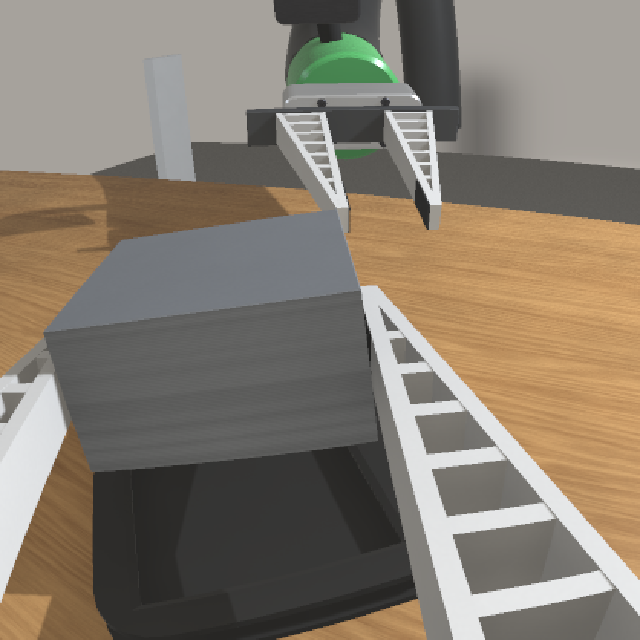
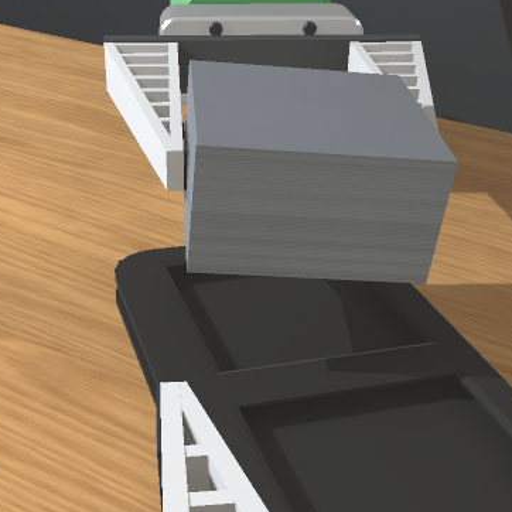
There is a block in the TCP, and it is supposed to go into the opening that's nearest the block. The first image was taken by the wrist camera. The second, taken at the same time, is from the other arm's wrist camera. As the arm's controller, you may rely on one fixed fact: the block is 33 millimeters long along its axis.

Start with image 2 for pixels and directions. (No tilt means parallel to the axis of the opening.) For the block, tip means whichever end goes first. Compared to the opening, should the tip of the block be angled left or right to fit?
Right.
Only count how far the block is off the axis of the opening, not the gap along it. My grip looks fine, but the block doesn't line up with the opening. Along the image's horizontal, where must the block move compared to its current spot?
To the right of it.
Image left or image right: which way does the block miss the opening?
Image left
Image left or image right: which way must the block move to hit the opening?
Image right
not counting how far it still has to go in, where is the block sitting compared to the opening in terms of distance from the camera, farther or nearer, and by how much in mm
nearer, 6 mm
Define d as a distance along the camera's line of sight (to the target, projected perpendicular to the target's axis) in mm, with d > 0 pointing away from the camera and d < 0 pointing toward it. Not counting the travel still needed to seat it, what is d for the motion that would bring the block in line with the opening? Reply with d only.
6
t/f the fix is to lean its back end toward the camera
false
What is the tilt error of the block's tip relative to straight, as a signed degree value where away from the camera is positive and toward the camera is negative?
+2°
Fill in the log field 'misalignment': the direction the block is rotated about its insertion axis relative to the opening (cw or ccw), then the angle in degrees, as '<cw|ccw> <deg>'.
cw 13
